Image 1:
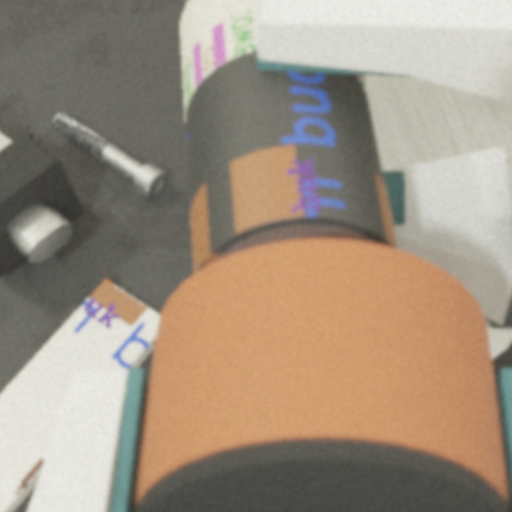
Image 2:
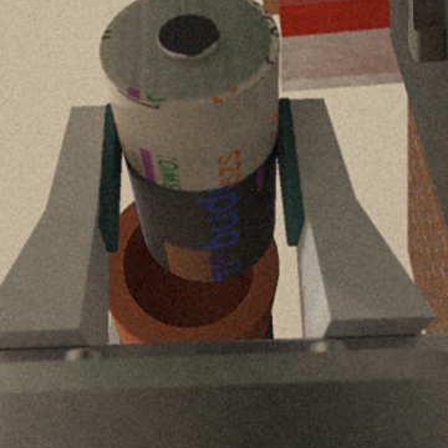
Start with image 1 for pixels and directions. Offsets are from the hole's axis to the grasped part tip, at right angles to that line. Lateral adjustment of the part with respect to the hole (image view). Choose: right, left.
Right
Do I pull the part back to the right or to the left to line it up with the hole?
right
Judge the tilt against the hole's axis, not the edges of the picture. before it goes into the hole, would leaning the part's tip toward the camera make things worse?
no
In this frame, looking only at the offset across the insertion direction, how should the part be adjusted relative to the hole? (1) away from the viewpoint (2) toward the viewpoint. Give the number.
2
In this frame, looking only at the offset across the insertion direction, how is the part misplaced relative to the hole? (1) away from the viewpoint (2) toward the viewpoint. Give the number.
1
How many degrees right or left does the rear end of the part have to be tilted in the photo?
7° right.
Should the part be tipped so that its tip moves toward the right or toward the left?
Its tip should move toward the left.
